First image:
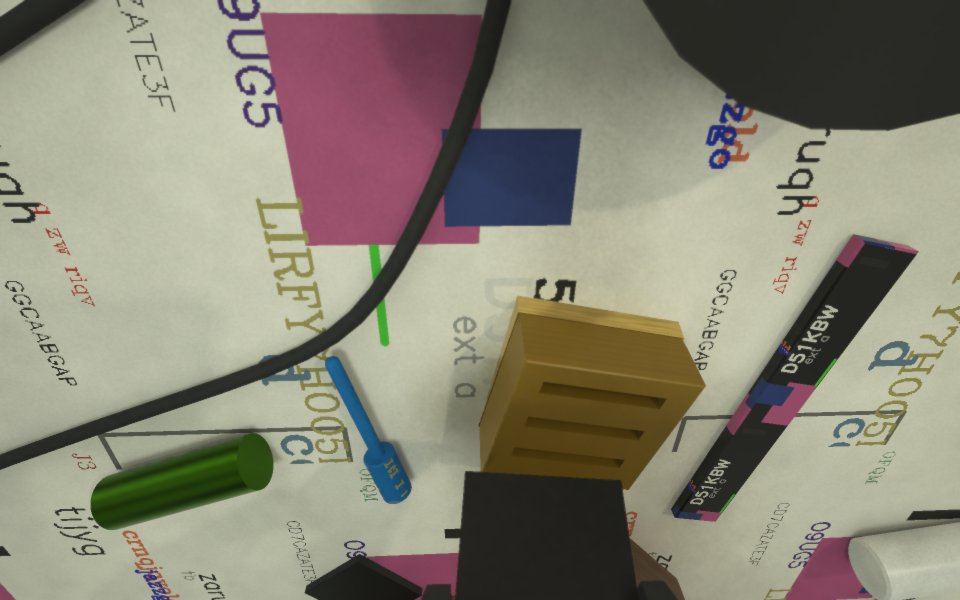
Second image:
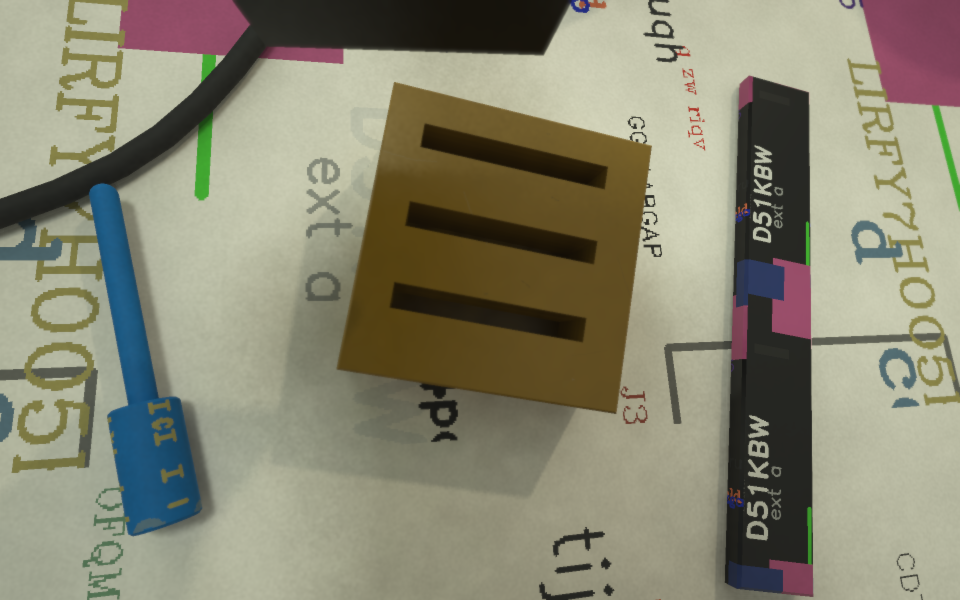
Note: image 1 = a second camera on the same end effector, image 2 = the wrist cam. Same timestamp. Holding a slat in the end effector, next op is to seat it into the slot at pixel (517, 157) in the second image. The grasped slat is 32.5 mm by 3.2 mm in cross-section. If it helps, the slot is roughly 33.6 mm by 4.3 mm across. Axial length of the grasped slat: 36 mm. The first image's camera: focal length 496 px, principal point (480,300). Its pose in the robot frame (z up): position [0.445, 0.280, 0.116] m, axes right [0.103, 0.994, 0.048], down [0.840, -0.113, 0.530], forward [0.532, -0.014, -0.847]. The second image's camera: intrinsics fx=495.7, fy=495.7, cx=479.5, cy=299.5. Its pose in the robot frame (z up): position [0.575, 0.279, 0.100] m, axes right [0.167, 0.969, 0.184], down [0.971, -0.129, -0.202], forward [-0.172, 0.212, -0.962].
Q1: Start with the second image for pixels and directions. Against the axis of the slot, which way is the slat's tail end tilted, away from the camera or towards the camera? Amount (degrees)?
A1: Towards, 9 degrees
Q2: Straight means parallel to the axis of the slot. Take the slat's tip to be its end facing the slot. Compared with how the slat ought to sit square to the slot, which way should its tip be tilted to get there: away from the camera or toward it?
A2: Toward it
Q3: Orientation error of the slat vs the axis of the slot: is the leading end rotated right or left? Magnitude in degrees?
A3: Right, 1 degree
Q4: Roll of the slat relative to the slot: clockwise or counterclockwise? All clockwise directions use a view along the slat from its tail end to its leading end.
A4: Counterclockwise
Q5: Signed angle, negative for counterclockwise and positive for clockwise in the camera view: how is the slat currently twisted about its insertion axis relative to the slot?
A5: -11°
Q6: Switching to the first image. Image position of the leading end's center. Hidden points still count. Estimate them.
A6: (542,478)
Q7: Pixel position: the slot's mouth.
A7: (603,395)
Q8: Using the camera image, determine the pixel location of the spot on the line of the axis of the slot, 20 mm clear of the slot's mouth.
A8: (622,464)
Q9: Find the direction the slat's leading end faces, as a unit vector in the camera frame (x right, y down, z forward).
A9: [0.05, -0.73, 0.68]
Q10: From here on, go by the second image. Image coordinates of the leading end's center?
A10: (408,37)
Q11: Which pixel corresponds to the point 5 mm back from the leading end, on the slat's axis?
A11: (406,16)
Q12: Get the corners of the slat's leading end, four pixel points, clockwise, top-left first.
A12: (265,18), (543,28), (543,56), (266,47)
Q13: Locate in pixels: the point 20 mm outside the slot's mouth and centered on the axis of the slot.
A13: (552,102)
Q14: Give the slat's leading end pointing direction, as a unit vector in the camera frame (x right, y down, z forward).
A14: [-0.10, -0.06, 0.99]
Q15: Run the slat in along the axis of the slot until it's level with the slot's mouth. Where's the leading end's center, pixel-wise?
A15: (404,130)
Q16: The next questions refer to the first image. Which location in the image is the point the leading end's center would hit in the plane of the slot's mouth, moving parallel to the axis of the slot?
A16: (529,385)
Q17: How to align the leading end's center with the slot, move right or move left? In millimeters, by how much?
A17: Right, 18 mm
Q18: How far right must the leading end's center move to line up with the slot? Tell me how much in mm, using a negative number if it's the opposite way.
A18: 18
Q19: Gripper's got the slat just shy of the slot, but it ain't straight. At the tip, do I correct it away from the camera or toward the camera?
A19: Away
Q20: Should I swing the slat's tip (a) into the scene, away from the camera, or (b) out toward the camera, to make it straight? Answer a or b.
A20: a
